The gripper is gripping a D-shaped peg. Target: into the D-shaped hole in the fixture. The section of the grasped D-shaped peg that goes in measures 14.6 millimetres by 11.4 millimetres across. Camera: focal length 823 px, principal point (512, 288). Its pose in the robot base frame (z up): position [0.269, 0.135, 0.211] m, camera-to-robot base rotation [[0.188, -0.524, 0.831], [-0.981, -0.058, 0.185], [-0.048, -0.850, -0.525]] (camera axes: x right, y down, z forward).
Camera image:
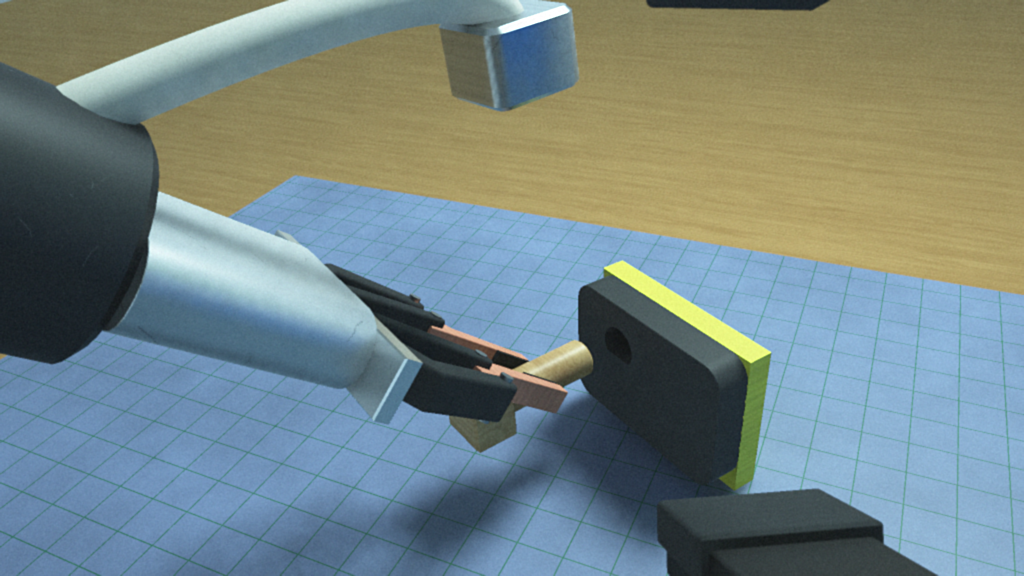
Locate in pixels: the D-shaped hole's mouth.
(618, 346)
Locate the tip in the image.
(582, 356)
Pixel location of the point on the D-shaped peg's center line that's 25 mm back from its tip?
(530, 382)
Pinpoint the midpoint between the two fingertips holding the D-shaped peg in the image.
(537, 382)
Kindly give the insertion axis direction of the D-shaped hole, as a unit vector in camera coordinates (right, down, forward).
[0.84, -0.32, 0.44]
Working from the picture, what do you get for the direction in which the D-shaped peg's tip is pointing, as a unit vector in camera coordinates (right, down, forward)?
[0.82, -0.35, 0.45]
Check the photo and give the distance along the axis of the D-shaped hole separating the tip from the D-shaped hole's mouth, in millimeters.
15
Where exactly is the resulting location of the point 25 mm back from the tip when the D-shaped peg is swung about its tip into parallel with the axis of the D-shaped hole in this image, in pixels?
(529, 380)
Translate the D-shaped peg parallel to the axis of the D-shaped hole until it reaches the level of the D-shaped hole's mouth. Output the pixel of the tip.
(613, 343)
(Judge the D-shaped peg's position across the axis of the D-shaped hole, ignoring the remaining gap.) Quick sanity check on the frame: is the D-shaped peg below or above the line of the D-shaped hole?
Above
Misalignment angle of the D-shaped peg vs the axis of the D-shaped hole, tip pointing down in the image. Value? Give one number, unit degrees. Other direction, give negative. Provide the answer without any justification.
-2
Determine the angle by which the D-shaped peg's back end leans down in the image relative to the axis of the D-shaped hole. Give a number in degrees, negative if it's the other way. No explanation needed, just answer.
2
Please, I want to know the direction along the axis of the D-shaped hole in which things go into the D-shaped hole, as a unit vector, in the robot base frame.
[0.69, -0.72, 0.00]
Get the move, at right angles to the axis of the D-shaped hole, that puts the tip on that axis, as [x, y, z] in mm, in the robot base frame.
[-2.1, -2.1, -0.1]
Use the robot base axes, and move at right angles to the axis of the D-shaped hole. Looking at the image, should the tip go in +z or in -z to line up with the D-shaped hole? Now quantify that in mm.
0 mm
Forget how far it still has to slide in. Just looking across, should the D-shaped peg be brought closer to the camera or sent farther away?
closer
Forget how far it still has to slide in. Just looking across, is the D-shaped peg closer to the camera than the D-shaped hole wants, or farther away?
farther away
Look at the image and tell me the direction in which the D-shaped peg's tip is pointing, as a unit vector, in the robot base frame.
[0.71, -0.70, 0.02]
